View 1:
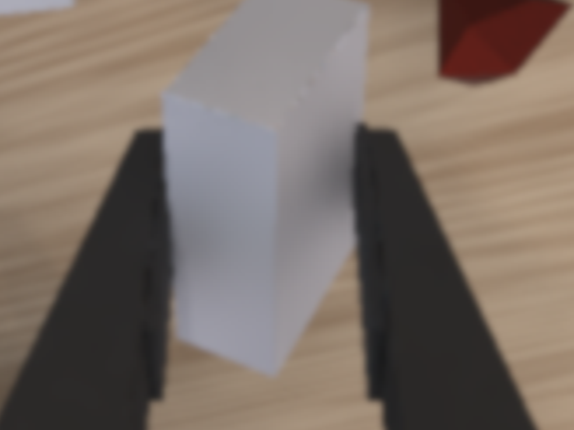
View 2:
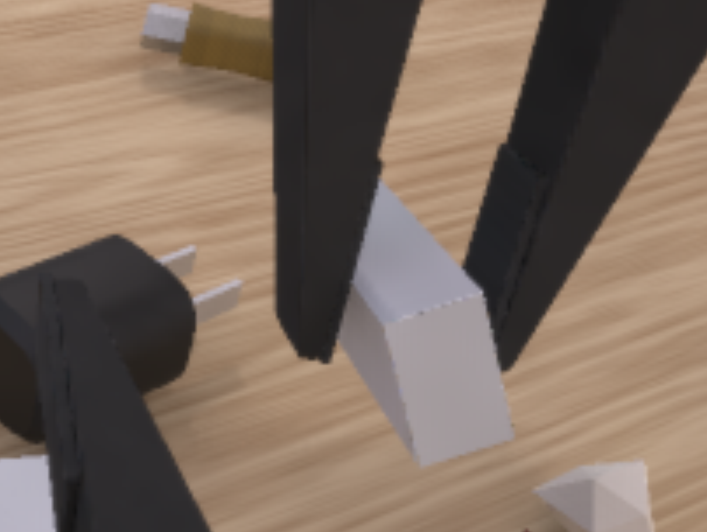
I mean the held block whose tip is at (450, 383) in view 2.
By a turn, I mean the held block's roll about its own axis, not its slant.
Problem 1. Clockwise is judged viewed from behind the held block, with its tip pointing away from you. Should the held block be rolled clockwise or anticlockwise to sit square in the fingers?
Anticlockwise

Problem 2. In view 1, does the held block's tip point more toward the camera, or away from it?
Away
